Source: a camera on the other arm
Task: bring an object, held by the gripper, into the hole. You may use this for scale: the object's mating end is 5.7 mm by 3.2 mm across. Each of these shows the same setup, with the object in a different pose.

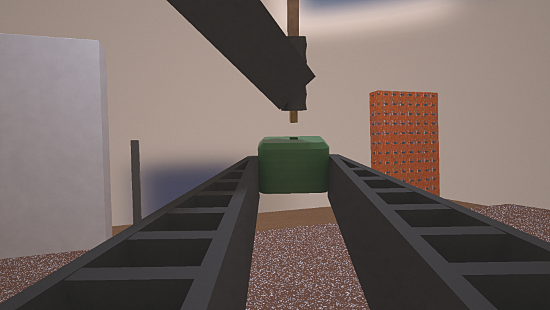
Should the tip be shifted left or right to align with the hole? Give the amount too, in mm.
0.0 mm
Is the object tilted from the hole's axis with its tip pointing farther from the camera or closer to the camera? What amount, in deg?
0°
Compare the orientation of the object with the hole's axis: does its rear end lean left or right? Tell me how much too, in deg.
0°
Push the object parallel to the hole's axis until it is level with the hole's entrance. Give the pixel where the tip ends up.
(293, 138)
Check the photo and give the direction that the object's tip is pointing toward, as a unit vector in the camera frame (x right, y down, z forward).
[0.02, 0.97, 0.23]
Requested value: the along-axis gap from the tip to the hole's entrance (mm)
6.7

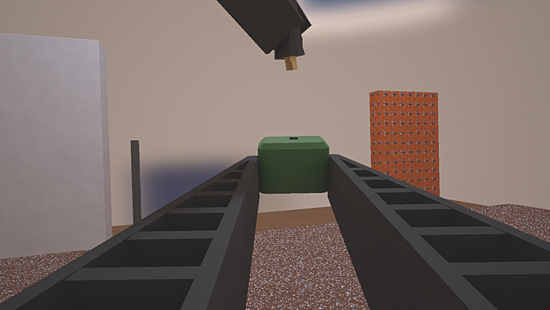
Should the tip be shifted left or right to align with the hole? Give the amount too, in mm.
0.4 mm right
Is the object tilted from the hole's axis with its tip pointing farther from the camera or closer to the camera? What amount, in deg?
1° closer
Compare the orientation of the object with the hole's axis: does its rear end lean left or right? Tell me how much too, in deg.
9° left
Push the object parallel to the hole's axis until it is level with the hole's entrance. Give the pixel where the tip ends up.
(292, 136)
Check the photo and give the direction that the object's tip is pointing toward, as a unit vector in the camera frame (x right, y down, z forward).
[0.18, 0.96, 0.20]
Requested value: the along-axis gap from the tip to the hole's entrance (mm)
27.0
